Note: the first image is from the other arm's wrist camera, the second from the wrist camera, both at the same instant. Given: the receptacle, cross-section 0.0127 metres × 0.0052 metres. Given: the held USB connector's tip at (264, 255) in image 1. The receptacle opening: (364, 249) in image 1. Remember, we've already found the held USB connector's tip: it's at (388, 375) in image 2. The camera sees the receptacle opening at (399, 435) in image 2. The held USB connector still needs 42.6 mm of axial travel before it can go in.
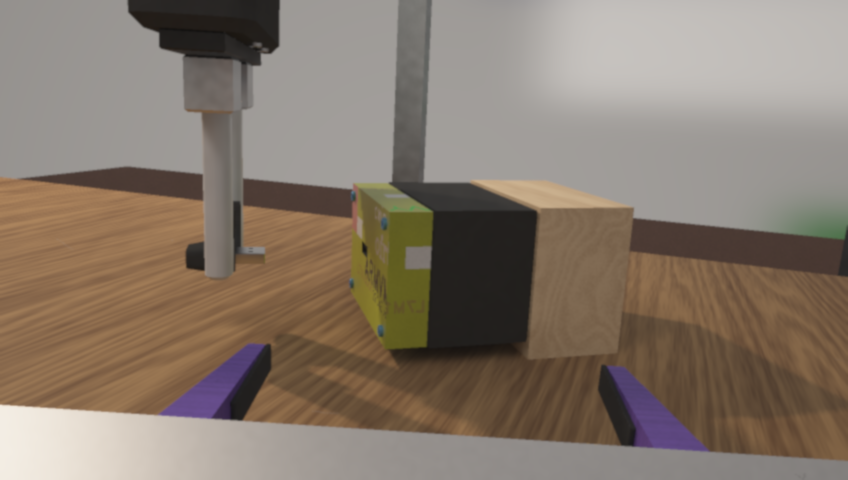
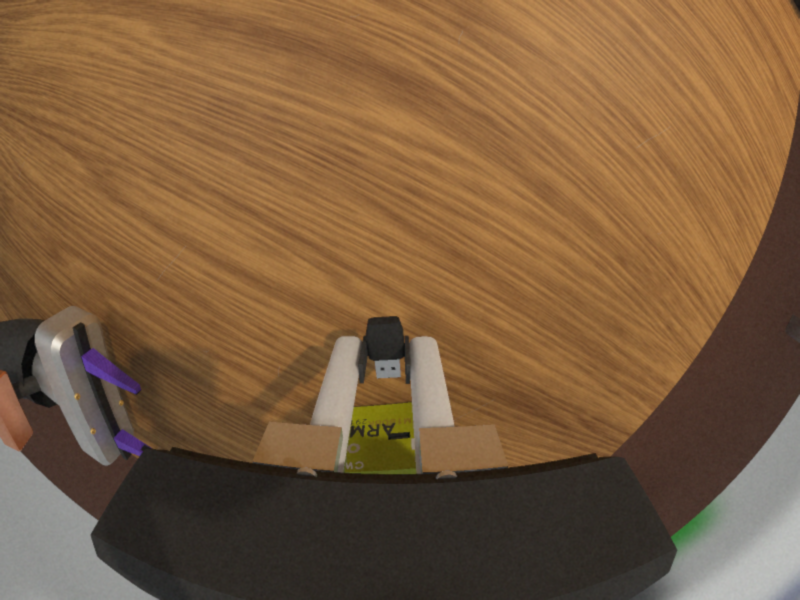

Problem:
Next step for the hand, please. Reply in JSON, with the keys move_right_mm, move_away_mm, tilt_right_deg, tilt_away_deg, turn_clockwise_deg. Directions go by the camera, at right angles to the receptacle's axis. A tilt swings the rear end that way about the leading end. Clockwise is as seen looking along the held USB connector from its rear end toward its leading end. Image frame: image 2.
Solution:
{"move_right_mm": -0.1, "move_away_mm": -1.6, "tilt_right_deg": -3, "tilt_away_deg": 0, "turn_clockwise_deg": 0}
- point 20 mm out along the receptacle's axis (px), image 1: (318, 250)
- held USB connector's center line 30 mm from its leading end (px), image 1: (189, 256)
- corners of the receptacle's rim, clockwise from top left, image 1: (362, 240), (367, 247), (367, 258), (361, 251)
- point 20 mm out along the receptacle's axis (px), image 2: (394, 410)
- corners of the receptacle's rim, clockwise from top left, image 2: (388, 433), (410, 431), (410, 438), (388, 439)
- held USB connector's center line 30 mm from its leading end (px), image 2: (383, 321)
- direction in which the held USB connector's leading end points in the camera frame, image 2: [0.07, 0.92, 0.38]
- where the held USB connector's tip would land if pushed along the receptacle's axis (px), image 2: (399, 433)
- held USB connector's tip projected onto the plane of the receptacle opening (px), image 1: (364, 252)

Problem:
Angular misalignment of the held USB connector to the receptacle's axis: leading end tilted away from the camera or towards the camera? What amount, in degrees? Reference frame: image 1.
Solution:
towards, 2.9 degrees

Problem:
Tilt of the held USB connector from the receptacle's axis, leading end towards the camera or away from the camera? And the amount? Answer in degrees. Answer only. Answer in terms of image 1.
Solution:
towards, 2.9 degrees
